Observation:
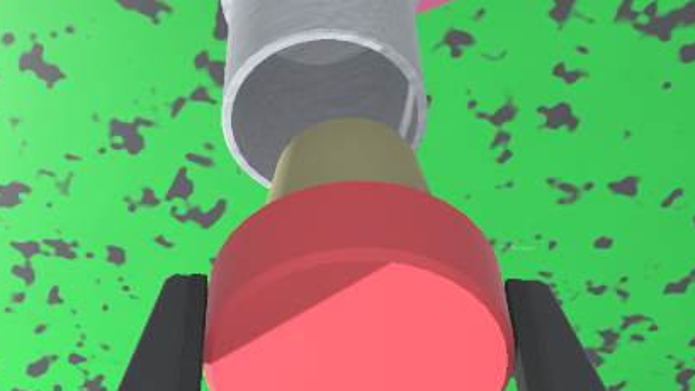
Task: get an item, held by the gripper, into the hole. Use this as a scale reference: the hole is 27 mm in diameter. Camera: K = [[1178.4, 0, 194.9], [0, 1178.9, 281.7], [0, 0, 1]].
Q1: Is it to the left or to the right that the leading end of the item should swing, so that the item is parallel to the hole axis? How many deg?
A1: 0°

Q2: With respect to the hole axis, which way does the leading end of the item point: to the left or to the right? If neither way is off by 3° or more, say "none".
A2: none

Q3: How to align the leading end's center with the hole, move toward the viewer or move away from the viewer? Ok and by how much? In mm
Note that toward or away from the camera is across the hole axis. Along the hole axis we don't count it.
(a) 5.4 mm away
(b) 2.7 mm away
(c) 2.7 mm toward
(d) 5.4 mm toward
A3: d

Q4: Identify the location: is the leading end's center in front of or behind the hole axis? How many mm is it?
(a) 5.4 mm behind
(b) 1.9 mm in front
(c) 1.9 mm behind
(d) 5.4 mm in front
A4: a
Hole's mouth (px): (324, 121)
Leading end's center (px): (346, 177)
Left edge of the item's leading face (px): (276, 180)
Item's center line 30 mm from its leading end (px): (354, 321)
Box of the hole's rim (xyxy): [231, 39, 418, 195]
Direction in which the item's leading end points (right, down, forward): [0.06, -0.67, 0.74]
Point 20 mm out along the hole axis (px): (326, 206)
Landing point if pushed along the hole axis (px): (345, 150)
